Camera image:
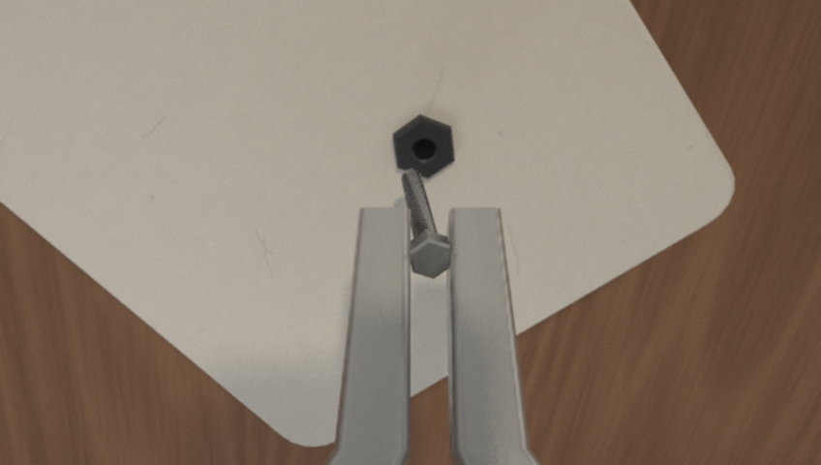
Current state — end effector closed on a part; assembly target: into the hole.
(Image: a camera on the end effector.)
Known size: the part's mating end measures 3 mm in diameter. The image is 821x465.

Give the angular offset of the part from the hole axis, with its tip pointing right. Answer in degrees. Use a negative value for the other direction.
-4.3
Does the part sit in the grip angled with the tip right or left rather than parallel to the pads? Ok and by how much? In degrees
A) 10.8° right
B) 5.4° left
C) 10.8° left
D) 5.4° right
B
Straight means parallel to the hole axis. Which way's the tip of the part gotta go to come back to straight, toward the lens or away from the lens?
Toward
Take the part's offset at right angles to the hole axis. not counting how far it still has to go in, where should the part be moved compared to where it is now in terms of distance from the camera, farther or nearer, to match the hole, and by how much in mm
nearer, 1 mm
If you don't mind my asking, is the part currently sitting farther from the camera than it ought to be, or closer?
farther
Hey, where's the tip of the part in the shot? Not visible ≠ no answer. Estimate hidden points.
x=411, y=178
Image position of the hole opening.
x=424, y=150
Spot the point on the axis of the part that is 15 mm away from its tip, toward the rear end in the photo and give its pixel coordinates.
x=422, y=224
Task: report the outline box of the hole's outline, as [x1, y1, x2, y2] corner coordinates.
[413, 140, 435, 160]
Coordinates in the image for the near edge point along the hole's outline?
x=423, y=140
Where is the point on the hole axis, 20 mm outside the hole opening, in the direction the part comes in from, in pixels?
x=430, y=218
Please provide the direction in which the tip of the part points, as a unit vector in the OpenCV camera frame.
[-0.09, -0.45, 0.89]
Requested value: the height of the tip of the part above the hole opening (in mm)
7 mm
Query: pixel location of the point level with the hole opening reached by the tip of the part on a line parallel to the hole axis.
x=410, y=156
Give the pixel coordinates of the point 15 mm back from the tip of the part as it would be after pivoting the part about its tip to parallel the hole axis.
x=414, y=233
